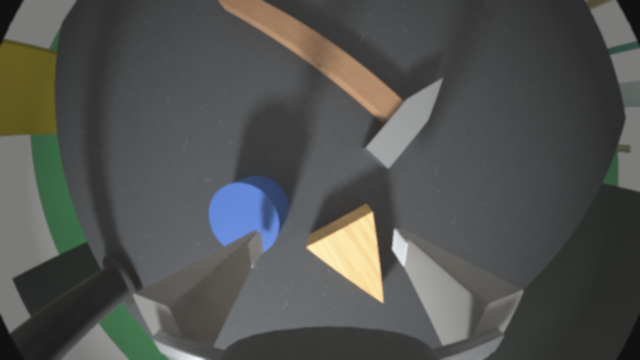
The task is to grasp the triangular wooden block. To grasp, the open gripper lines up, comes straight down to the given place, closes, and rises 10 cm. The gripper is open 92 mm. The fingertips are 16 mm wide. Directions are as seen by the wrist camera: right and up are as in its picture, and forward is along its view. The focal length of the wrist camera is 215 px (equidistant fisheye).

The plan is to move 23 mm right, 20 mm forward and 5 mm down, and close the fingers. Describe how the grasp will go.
The fingers miss it, and close on air.

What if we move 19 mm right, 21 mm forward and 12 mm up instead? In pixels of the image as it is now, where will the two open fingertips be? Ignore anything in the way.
(292, 219) and (407, 216)

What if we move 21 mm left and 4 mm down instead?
(235, 244) and (363, 246)

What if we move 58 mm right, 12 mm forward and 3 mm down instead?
(342, 241) and (450, 233)
